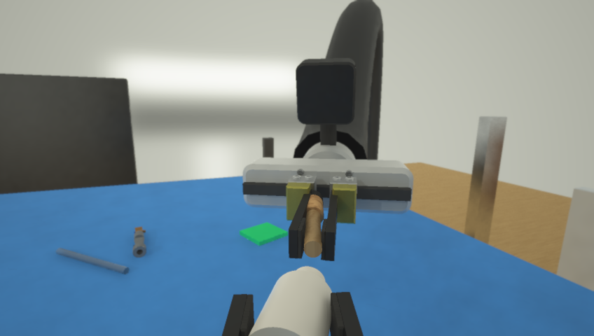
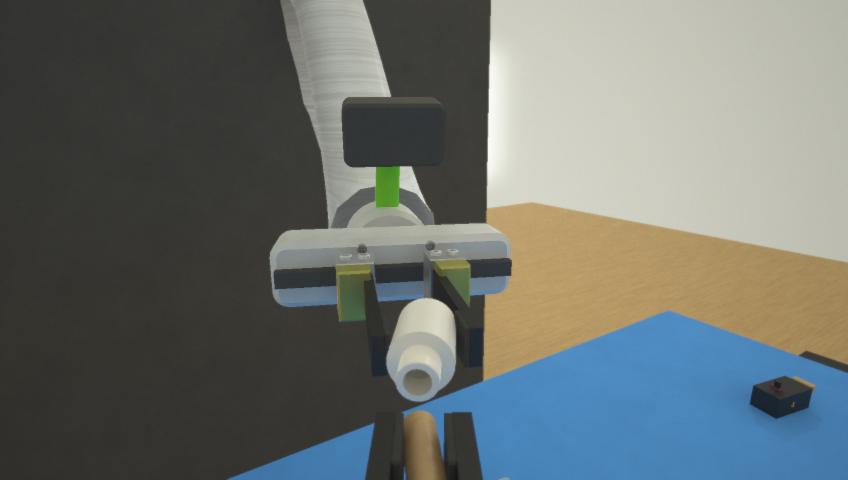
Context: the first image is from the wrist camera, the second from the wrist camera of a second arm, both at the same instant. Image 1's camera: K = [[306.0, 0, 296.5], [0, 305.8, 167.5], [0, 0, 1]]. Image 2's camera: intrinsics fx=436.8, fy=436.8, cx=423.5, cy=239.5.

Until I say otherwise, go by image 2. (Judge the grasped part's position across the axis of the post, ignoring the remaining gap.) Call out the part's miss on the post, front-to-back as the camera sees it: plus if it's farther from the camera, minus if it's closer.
+2.1 mm
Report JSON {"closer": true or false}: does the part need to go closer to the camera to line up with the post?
{"closer": true}
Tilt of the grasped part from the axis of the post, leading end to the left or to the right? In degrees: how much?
left, 10°
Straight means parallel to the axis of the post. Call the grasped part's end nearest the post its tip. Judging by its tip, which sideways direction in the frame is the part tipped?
Left
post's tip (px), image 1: (312, 249)
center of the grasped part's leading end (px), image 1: (308, 281)
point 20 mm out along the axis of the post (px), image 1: (312, 275)
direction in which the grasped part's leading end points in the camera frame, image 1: [0.23, -0.21, 0.95]
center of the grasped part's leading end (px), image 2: (417, 382)
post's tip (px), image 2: (418, 425)
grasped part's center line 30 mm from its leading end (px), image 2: (425, 333)
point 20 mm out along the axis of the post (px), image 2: (412, 378)
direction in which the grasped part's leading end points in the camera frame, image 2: [-0.08, 0.24, -0.97]
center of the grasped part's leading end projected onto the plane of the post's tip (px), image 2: (425, 432)
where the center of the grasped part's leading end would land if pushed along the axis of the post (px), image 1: (309, 253)
